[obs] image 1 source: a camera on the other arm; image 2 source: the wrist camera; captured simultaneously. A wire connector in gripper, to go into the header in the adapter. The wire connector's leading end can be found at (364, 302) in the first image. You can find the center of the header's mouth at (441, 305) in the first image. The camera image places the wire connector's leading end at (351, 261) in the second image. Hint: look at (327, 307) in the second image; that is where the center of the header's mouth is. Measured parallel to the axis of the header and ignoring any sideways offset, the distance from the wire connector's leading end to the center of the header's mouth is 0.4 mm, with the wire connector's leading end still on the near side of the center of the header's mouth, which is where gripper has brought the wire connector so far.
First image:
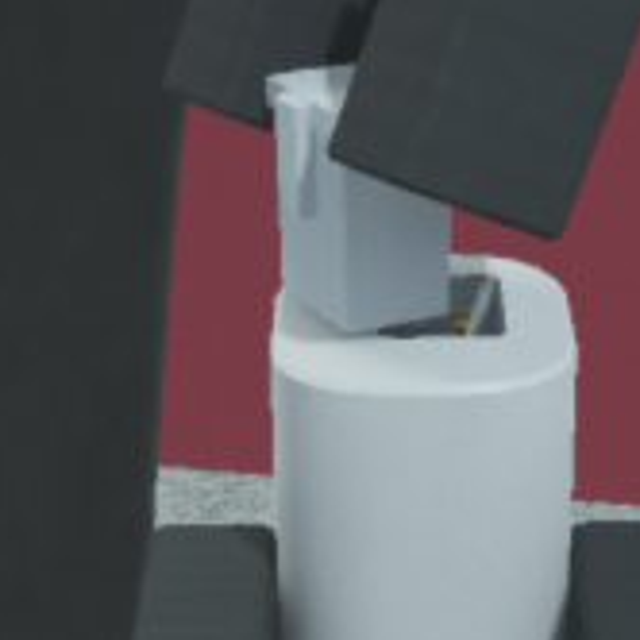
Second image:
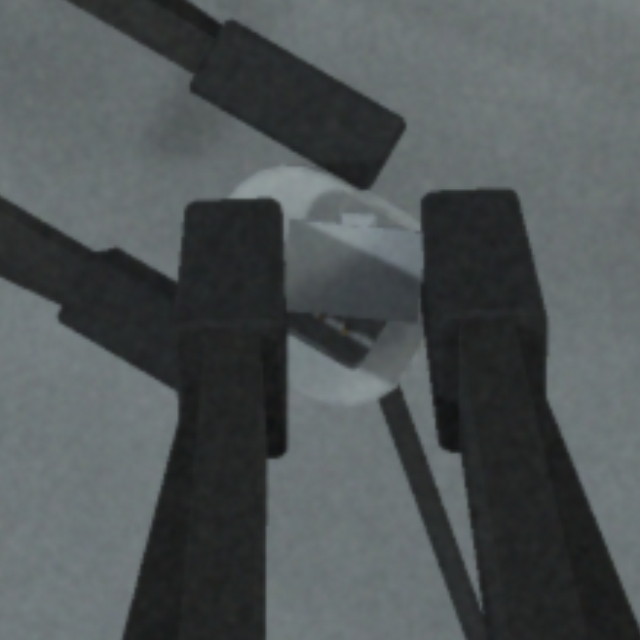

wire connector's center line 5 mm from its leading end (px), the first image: (363, 236)
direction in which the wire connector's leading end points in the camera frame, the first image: [0.03, 0.90, 0.43]
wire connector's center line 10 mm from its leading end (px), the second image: (352, 267)
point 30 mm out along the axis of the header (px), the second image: (313, 332)
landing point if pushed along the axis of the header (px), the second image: (351, 261)
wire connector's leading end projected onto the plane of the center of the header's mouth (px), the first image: (364, 307)
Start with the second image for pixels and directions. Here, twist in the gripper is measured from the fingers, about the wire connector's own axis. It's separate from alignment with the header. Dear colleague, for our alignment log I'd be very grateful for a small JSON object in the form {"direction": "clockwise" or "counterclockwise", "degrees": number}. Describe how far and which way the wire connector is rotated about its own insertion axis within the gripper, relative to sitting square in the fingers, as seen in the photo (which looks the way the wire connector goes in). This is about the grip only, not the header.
{"direction": "clockwise", "degrees": 7.6}
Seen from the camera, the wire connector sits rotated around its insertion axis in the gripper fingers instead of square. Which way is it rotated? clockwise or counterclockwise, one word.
clockwise
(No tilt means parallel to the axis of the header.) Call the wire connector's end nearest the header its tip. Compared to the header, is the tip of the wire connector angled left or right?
Left.
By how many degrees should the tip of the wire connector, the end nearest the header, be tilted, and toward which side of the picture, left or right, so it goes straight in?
2.6° to the right
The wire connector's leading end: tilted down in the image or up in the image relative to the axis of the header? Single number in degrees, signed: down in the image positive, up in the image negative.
-0.7
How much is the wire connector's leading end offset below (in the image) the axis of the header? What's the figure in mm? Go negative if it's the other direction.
-5
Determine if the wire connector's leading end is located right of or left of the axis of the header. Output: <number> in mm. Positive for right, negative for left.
3
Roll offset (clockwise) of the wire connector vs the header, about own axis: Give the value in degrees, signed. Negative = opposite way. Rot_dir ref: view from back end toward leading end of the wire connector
-24.8
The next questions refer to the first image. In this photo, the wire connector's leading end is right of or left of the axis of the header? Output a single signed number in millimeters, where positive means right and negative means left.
-6
